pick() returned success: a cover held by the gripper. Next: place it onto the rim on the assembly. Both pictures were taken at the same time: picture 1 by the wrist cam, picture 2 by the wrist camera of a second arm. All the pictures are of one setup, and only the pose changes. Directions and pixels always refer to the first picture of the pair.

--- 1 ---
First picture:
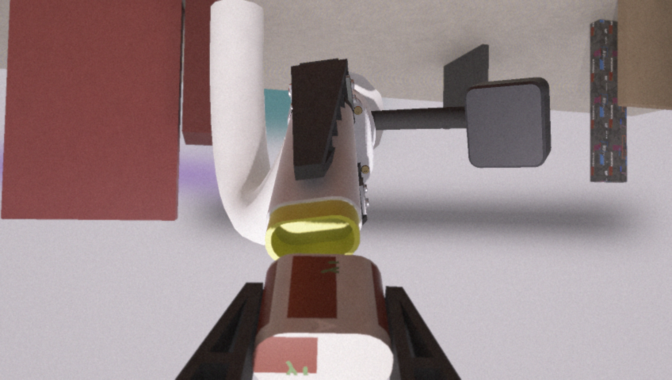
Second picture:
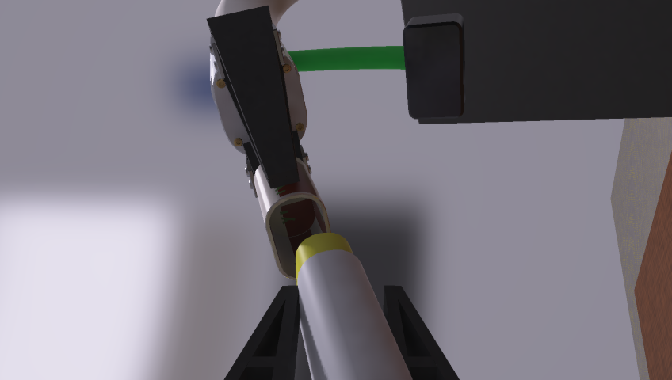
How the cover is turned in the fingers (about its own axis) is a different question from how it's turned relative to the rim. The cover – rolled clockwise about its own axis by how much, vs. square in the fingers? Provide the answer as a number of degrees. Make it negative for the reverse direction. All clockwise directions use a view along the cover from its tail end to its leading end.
0
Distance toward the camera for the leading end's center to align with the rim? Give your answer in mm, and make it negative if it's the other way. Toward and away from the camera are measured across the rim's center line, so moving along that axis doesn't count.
3.3
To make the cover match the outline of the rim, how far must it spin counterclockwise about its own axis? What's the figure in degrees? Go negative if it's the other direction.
10
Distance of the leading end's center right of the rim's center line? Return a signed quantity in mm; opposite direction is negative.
4.0
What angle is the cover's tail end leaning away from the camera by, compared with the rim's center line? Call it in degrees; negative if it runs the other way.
2
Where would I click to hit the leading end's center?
(323, 281)
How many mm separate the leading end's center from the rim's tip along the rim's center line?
15.6 mm

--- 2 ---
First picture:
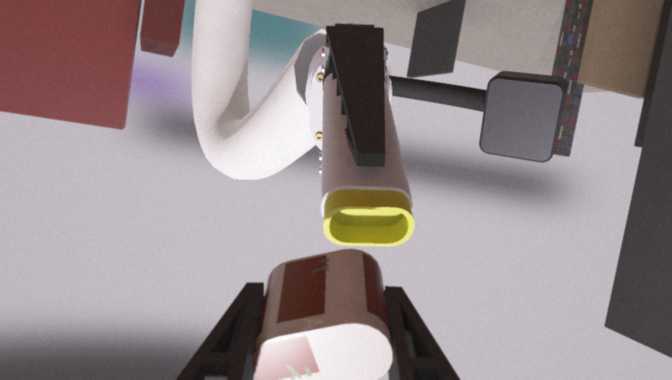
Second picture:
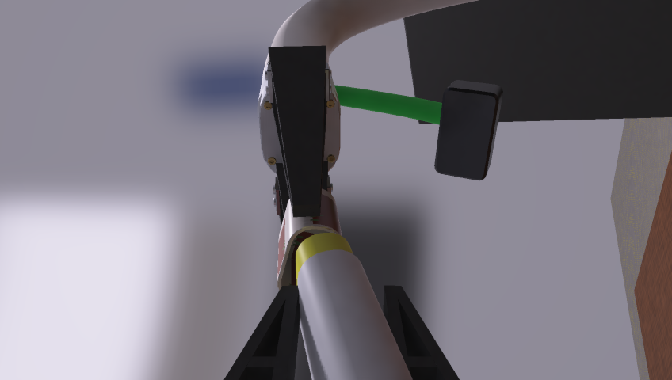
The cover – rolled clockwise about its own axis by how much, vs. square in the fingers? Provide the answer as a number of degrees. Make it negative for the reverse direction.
-16
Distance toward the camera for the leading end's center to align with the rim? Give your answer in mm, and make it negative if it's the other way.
-1.0
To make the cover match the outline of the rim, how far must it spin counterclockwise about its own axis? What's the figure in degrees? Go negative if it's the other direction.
-16
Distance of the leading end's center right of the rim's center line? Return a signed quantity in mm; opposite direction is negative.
-14.2
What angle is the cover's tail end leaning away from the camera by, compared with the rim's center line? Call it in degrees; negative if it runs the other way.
-7
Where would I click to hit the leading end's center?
(324, 281)
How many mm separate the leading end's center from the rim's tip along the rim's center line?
24.8 mm
